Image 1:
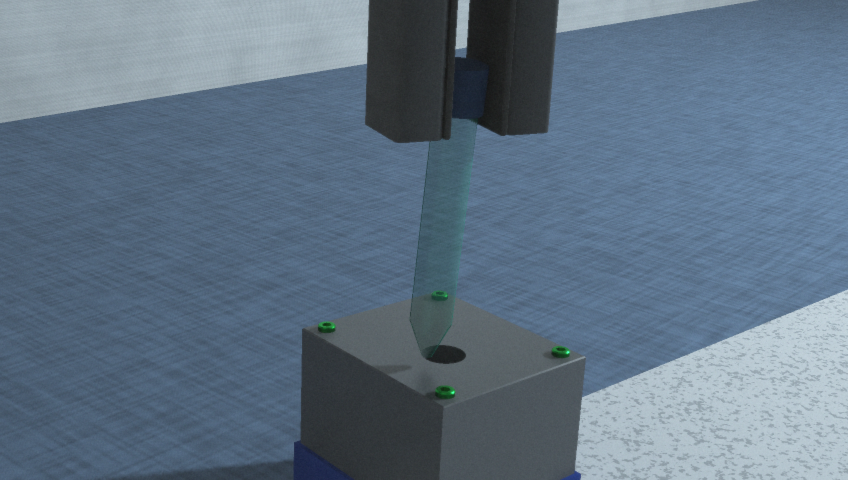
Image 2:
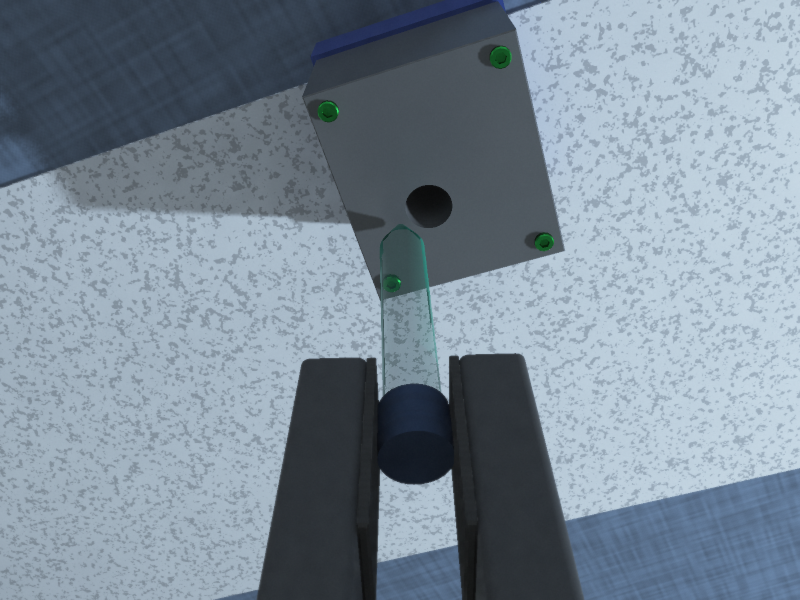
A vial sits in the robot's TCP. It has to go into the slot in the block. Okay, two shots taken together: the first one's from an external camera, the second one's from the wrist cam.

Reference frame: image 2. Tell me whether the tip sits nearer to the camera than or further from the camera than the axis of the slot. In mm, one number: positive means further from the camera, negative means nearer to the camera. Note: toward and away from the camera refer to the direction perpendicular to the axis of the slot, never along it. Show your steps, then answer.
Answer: Image 2: tip at x=400, y=228, slot at x=428, y=206
Image 1: tip at x=426, y=355, slot at x=443, y=354
Let g be the gap along the axis, d the offset away from image 2's camera, and s the offset to the right in image 2
s ≈ -8.4 mm
In image 2 it looks 5.5 mm out along the axis: 0.41 g + 0.91 d + 0.04 s = 5.5
In image 1 it looks -0.6 mm out along the axis: 0.91 g - 0.36 d + 0.2 s = -0.6
Solving: g = 3.2 mm, d = 5.0 mm
Final answer: 5.0

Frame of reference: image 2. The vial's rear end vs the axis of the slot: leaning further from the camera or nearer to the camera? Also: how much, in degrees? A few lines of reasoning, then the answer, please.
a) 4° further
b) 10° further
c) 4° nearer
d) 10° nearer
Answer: If it were straight, the vial would be seen about 26° from end-on
It's seen about 30° from end-on
Its rear end leans 30 - 26 = 4° further from the camera, so its tip points nearer to the camera
Final answer: a

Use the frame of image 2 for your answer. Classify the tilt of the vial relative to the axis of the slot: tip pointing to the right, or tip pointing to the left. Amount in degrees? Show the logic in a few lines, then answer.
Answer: Tip at x=400, y=228
50 mm back along its center line: x=408, y=336
If it were straight, that would be at x=401, y=323
The difference has a component of 6.2 px to the right
At about 4.31 px/mm, that's 6.2 / 4.31 = 1.4 mm
Its rear end leans asin(1.4 / 50) = 2° that way, so its tip points to the left
Final answer: 2° left

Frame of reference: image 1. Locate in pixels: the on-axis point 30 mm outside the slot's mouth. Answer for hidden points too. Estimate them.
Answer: x=448, y=260

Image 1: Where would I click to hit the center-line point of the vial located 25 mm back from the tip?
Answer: x=435, y=278

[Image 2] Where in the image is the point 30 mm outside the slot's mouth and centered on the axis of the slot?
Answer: x=432, y=255

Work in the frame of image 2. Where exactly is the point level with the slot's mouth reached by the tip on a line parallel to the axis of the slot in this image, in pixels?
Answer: x=400, y=223

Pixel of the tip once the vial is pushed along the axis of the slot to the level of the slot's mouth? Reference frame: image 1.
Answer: x=426, y=365

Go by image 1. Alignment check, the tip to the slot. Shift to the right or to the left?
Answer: right

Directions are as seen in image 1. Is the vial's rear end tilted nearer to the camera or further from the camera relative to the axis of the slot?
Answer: nearer

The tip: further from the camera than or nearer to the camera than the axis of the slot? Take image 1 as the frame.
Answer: nearer

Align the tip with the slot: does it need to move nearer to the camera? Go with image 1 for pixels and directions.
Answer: no
